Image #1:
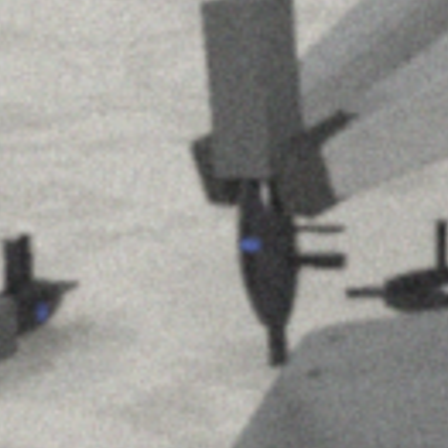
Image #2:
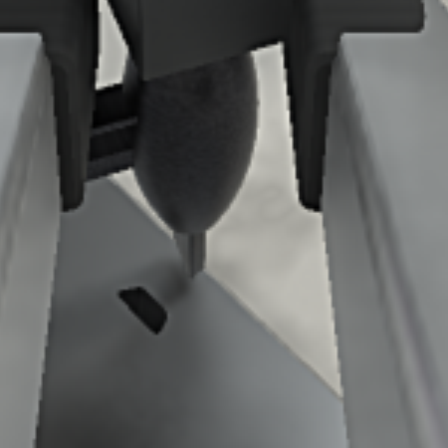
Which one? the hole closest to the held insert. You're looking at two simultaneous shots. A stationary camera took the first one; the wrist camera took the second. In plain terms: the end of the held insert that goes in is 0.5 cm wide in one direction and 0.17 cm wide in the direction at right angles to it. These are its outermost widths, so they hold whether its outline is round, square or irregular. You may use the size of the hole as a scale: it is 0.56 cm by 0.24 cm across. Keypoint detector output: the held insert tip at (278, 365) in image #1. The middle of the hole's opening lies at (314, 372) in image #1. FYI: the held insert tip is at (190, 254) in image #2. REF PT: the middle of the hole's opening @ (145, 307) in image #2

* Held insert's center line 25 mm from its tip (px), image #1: (266, 223)
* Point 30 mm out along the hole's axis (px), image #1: (286, 203)
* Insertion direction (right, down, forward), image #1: [0.18, 0.96, 0.21]
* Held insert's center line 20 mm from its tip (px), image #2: (190, 120)
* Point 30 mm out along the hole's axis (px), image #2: (152, 78)
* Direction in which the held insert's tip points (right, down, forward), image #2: [0.00, 0.65, 0.76]
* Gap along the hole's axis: 2.1 mm
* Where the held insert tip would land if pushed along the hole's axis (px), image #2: (189, 267)
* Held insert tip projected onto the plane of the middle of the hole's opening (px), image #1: (280, 377)
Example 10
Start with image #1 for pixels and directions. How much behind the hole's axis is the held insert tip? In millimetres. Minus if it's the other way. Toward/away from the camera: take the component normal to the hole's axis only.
0.6
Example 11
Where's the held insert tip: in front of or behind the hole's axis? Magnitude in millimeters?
0.6 mm behind
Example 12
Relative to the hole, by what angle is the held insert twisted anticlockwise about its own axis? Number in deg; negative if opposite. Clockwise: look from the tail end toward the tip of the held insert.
-21
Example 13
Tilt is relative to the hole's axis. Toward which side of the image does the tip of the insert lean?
Left
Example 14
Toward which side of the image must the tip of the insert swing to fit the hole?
Right
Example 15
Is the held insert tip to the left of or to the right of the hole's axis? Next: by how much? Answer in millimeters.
5.8 mm left
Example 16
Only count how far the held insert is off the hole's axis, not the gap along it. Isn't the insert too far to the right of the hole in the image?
No
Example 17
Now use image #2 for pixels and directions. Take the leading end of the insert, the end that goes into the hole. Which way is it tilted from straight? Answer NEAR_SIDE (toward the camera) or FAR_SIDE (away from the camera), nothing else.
FAR_SIDE
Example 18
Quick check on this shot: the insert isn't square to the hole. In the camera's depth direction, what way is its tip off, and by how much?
Away from the camera, 4°
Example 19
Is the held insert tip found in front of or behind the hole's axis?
Behind
